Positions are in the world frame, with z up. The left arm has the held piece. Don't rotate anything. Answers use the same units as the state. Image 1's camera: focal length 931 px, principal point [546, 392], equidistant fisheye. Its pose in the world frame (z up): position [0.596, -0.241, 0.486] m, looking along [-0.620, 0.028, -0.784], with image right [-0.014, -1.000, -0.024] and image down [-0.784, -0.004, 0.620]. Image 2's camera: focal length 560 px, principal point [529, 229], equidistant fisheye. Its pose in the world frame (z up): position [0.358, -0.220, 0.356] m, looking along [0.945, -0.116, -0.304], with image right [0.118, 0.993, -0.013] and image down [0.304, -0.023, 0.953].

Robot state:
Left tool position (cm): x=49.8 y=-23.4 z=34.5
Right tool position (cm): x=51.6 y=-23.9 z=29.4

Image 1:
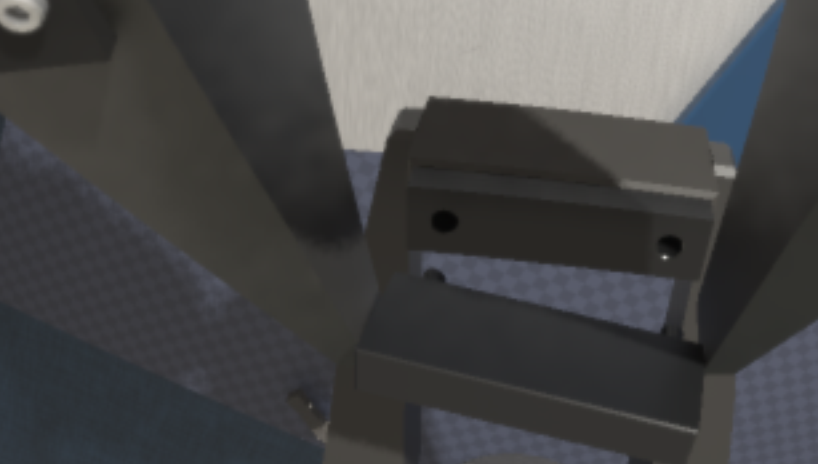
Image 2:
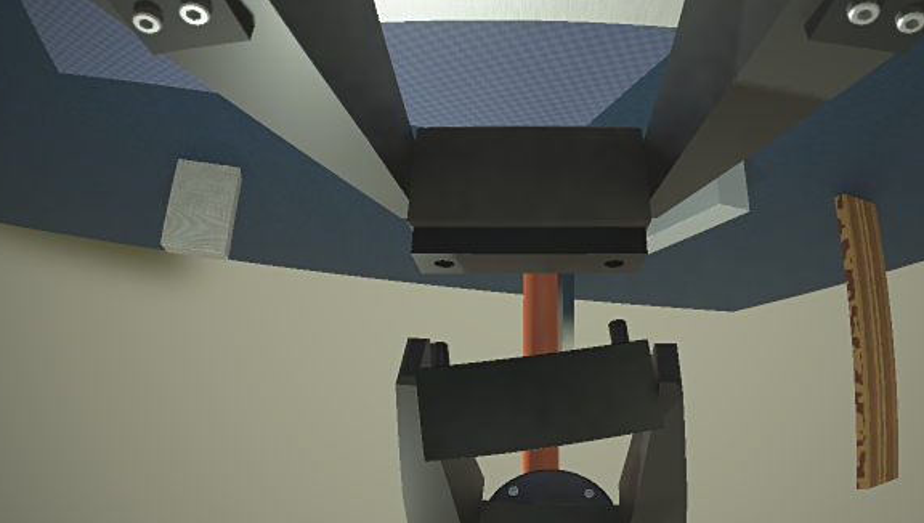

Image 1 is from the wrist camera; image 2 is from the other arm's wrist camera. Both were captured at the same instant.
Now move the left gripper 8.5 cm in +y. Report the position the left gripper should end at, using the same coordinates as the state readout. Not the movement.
x=49.8 y=-14.9 z=34.5
